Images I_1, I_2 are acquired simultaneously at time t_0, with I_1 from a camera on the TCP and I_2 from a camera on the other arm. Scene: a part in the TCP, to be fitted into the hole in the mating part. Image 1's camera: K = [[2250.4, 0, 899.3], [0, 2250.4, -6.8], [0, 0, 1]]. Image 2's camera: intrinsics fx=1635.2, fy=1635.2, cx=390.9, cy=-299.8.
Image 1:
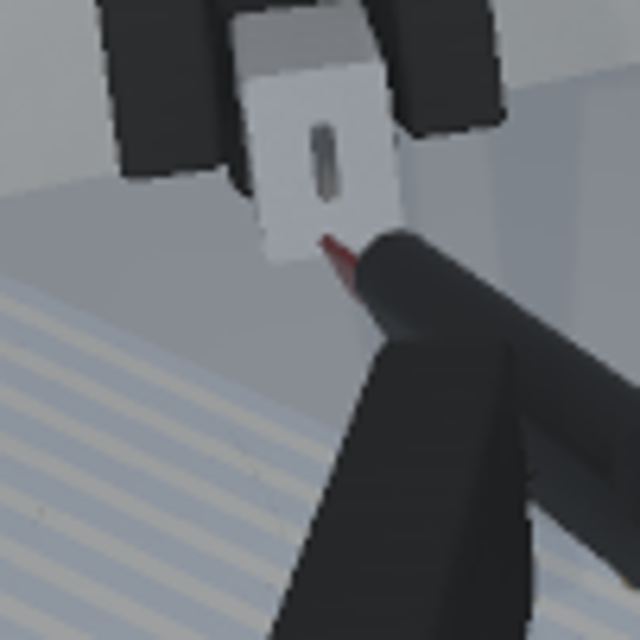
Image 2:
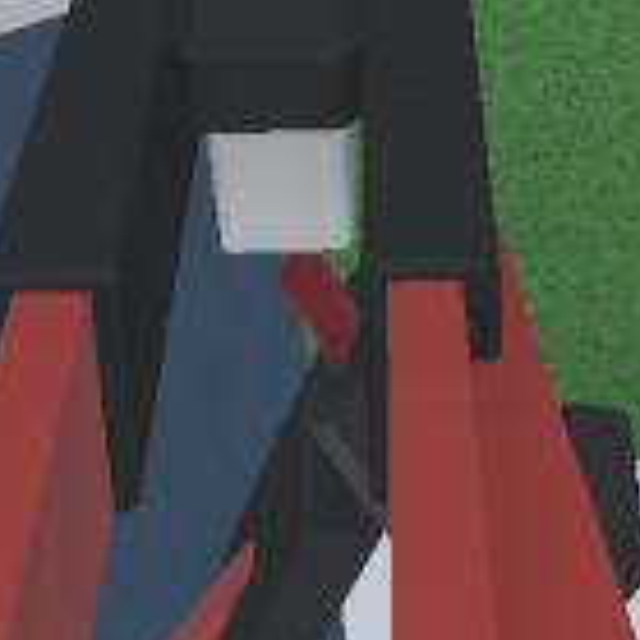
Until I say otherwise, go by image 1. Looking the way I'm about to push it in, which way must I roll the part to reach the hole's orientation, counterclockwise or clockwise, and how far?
Clockwise, 21°.
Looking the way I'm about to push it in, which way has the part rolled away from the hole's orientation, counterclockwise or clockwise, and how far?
Counterclockwise, 21°.
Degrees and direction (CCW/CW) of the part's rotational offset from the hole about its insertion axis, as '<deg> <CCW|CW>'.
21 CCW
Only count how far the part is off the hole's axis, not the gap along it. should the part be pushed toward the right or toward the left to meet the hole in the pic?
toward the right
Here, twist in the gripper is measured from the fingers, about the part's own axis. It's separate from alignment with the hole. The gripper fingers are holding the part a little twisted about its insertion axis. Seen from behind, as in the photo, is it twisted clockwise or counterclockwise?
Counterclockwise
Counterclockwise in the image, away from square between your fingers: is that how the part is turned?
Yes
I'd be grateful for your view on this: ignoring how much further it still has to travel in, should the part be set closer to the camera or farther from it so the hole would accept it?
closer
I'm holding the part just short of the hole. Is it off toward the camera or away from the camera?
It's off away from the camera.
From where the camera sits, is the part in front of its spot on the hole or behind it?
behind
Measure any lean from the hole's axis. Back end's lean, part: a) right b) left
a
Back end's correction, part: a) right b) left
b
